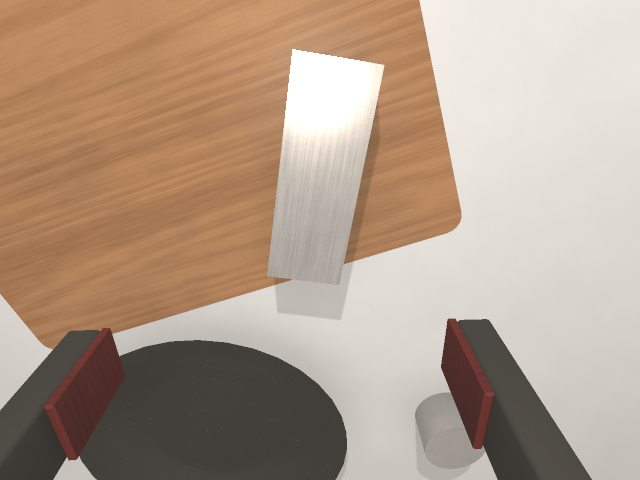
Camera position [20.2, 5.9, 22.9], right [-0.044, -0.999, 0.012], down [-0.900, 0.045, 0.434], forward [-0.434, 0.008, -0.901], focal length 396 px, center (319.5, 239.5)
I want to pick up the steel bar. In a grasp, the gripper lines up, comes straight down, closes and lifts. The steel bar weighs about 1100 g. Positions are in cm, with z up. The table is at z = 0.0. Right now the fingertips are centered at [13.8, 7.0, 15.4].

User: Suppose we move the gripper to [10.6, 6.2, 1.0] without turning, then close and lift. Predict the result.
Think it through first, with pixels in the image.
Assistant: Open fingertips: [252, 227] and [382, 224]
Their height above the table: 1.0 cm
Way in: clear.
The fingers overlap it by 1.8 cm from their tips.
Width at the pads: 4.5 cm
Once gripped, the pads press on it about 5° from head-on.
Weight: about 1100 g
Center of mass: [318, 175], 3.3 cm horizontally from the middle of where it's gripped
That's more twist than the pads can resist.
Answer: It swings in the fingers, since they grip too far from its center of mass.

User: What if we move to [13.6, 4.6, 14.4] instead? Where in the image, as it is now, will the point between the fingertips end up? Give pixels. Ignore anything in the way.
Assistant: [376, 324]
